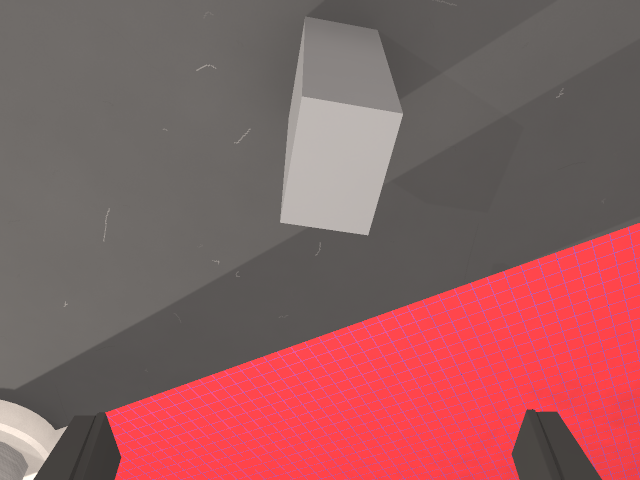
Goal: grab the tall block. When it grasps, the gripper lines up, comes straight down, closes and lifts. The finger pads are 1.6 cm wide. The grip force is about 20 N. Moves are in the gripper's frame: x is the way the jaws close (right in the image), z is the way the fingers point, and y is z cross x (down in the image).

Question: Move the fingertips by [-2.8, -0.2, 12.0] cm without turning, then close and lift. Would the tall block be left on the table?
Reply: Yes

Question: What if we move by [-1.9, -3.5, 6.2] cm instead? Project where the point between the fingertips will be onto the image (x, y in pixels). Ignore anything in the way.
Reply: [244, 157]

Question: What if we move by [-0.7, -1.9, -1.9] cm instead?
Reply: [278, 462]

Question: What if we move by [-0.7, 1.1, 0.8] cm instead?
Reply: [286, 432]
